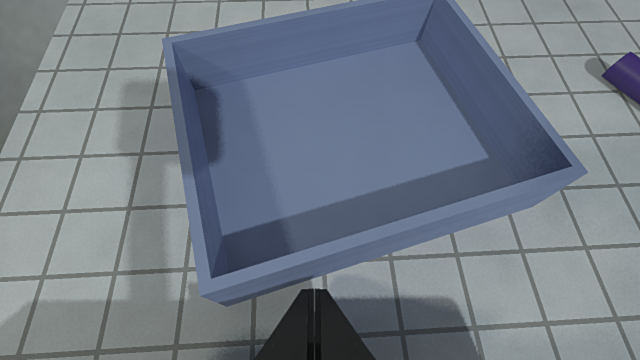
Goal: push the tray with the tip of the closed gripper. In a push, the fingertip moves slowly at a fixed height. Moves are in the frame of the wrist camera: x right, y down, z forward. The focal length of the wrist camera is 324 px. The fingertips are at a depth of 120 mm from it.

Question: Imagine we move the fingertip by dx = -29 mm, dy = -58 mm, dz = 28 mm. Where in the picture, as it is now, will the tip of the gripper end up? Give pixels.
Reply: (251, 155)

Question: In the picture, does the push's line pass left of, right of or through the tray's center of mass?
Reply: Left of it

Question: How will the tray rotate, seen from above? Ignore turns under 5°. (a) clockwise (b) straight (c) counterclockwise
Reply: a
